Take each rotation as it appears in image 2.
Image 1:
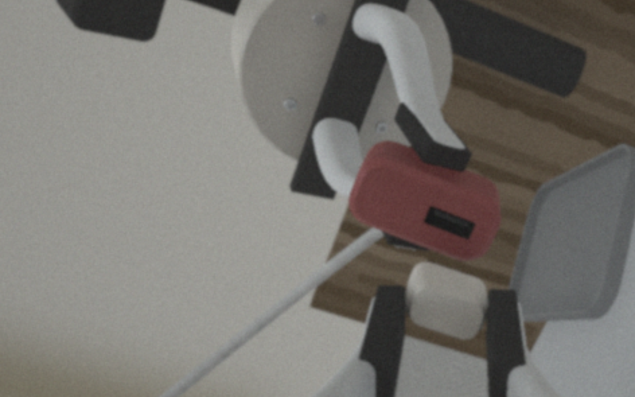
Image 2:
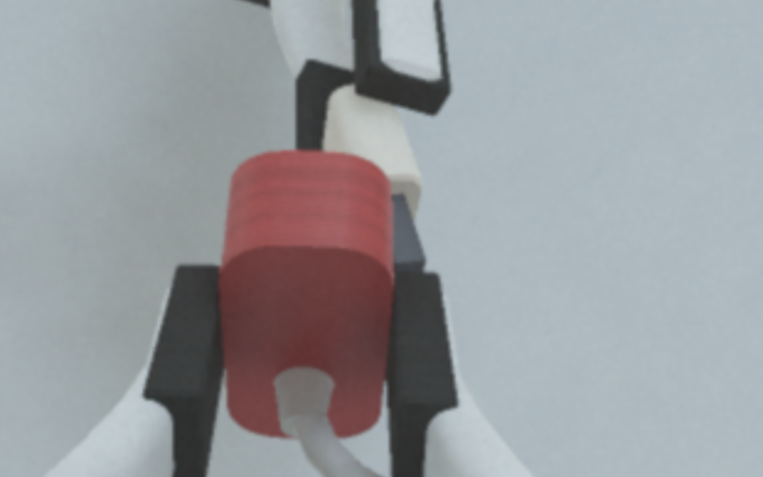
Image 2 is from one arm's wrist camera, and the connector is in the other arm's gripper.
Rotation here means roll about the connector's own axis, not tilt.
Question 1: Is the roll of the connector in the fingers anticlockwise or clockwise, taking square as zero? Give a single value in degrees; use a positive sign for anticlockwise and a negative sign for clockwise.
16.7
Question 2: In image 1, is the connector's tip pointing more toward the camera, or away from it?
away
